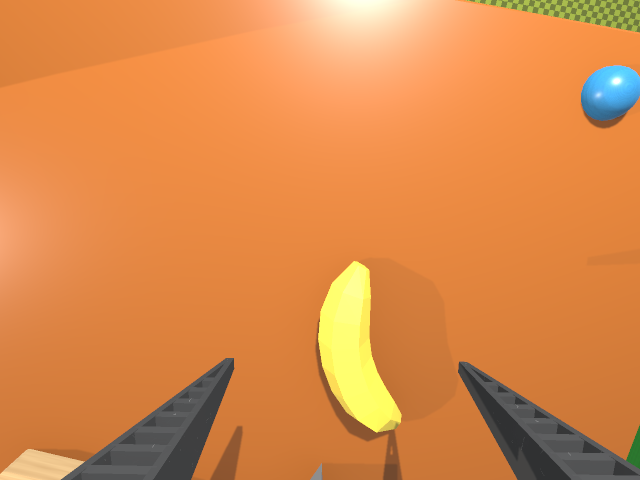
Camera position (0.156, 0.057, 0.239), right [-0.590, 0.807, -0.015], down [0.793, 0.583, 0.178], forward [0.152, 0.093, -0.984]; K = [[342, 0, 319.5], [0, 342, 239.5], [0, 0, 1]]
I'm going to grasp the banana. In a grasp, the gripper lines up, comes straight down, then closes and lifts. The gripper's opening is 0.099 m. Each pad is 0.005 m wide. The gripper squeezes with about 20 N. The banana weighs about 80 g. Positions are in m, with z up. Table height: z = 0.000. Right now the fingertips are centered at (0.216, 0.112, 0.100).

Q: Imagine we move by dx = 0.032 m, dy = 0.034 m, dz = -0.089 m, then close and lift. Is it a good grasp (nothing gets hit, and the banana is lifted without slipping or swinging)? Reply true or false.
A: true

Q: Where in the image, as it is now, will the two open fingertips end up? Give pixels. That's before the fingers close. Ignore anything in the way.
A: (280, 356) and (417, 358)

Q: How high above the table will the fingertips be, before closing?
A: 0.011 m
